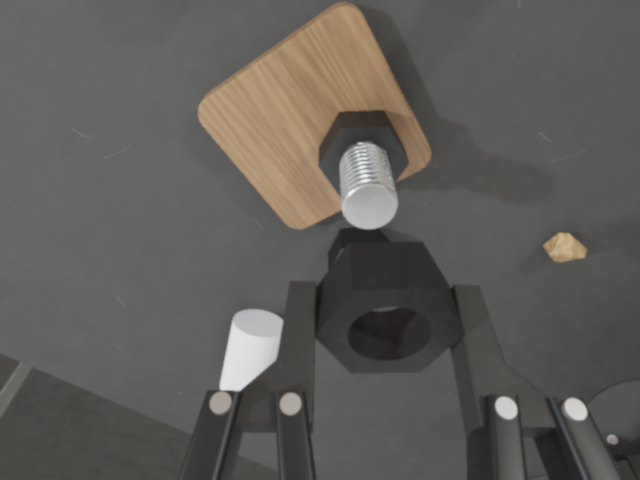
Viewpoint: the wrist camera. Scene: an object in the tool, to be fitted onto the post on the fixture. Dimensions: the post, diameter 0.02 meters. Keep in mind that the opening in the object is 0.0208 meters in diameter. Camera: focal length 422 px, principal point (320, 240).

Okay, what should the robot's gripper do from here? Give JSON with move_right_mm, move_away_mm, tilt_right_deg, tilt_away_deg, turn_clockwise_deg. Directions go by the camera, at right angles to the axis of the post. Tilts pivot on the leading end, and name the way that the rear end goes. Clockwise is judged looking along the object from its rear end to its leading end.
{"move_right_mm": 0.0, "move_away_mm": 0.0, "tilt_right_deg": 0, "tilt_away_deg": 0, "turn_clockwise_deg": 0}
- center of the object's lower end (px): (382, 286)
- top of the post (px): (370, 208)
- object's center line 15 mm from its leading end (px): (388, 329)
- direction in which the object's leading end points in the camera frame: [0.01, -0.63, 0.78]
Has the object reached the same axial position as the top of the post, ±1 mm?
no
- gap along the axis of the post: 38 mm
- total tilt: 0 degrees
